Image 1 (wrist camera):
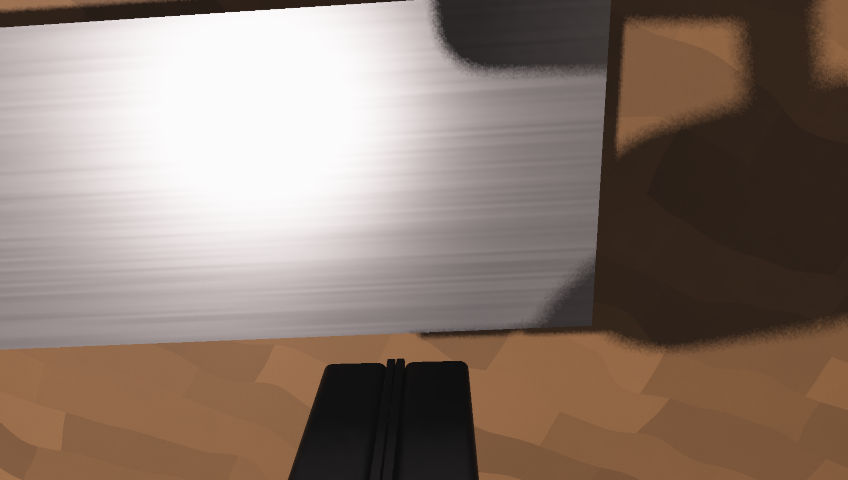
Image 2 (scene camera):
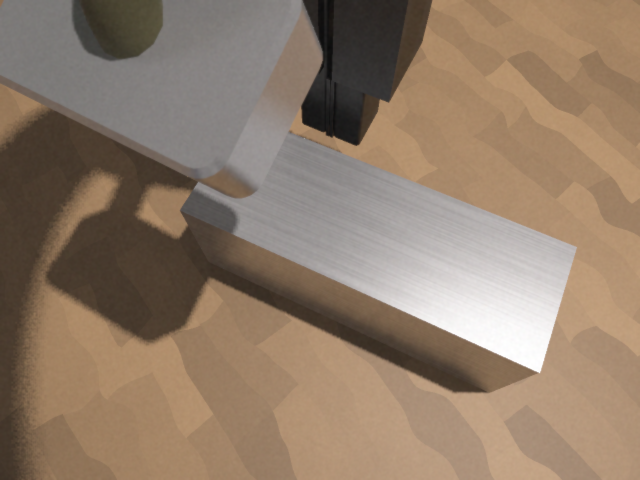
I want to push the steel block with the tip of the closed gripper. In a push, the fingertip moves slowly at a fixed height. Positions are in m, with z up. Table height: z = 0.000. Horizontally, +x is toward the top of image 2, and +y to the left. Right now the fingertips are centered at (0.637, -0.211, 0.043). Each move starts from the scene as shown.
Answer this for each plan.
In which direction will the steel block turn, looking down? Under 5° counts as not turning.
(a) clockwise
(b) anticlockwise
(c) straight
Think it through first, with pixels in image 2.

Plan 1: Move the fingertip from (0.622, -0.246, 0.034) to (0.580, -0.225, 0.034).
Center of mass: (368, 255)
Path: (416, 156) to (375, 240)
The line of the push goes through the center of mass.
That leaves almost no lever to turn it.
Answer: c

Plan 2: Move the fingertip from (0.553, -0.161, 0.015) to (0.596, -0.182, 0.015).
Center of mass: (368, 255)
Path: (225, 317) to (276, 227)
Looking along the push, its line passes 0.045 m left of the center of mass.
Pushing on the left turns it clockwise.
Answer: a
